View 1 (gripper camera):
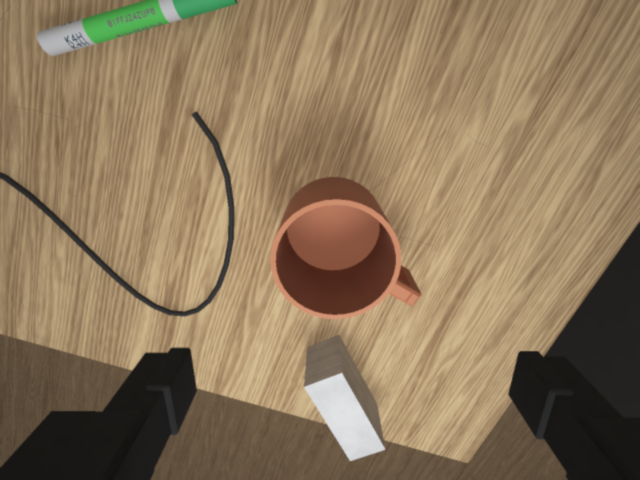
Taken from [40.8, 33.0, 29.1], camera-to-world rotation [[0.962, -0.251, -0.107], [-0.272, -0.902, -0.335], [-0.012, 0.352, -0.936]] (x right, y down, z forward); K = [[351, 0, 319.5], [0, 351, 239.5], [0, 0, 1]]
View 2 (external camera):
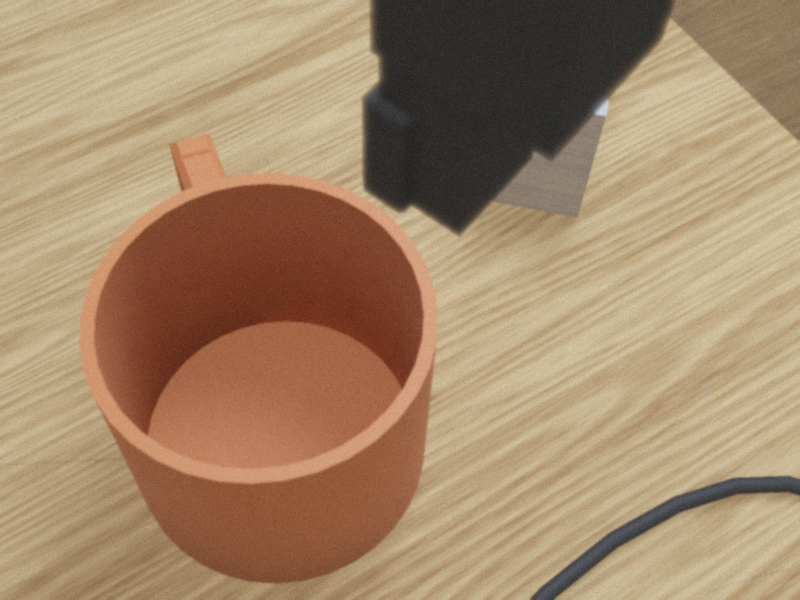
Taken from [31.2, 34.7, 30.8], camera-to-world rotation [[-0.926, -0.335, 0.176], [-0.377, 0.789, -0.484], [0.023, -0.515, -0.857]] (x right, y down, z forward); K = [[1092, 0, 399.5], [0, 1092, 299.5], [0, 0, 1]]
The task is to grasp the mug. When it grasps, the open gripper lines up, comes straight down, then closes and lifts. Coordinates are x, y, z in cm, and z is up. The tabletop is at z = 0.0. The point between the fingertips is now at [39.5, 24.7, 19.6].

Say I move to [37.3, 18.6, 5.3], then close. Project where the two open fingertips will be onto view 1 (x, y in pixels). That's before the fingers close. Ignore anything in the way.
[262, 309] and [399, 310]

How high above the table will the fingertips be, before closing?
5.3 cm

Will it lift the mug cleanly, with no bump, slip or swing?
No

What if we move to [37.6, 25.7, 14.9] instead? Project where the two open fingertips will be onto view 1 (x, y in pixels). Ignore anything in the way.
[184, 290] and [418, 291]

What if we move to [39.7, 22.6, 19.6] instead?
[223, 412] and [524, 416]

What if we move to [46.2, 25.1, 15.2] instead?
[370, 259] and [621, 260]
